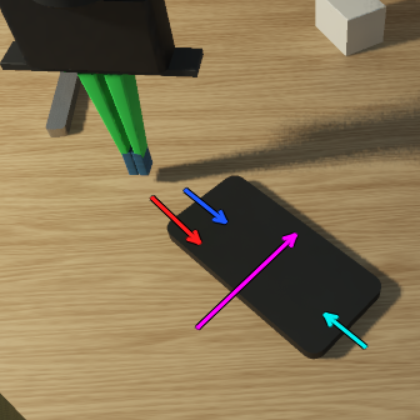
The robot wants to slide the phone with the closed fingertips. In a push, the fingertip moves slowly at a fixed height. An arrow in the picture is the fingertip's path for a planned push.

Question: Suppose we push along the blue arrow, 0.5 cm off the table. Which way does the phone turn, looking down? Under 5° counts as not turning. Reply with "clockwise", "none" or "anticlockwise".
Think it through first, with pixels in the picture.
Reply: The push goes from (185, 190) to (225, 221).
In the picture, it goes mostly right.
The center of mass is at (270, 258).
The push's line passes through the center of mass.
Pushing right, through the center of mass, slides it with almost no turn.
Answer: none
